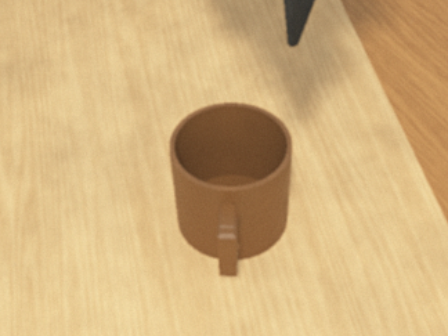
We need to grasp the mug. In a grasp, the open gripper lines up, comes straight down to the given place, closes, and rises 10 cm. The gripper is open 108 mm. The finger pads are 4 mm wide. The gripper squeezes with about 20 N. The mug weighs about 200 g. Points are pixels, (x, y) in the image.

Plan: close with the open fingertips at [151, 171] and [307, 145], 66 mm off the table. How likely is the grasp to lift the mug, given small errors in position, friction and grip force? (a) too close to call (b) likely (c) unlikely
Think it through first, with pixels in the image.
Way in: clear.
The fingers overlap it by 10 mm from their tips.
Width at the pads: 81 mm
Once gripped, the pads press on it head-on.
Weight: about 200 g
Center of mass: [231, 194], 3 mm horizontally from the middle of where it's gripped
The pads can hold that.
Answer: b
